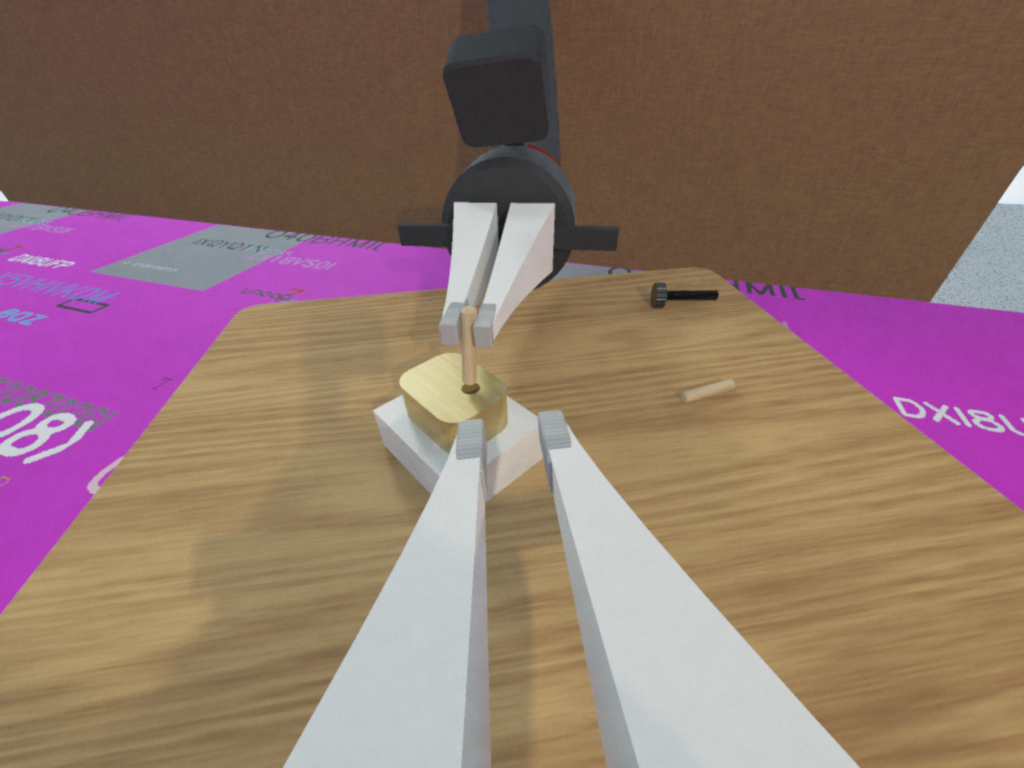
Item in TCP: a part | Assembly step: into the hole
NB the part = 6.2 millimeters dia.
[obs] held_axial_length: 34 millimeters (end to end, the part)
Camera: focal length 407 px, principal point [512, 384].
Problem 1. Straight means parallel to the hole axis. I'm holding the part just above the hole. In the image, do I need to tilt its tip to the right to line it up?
Yes
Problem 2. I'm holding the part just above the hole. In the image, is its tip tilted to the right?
No
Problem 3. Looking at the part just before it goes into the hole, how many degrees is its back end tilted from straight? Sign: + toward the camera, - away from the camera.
-5°
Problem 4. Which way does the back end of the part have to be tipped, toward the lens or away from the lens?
Toward the lens
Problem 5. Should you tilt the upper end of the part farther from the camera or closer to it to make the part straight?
closer
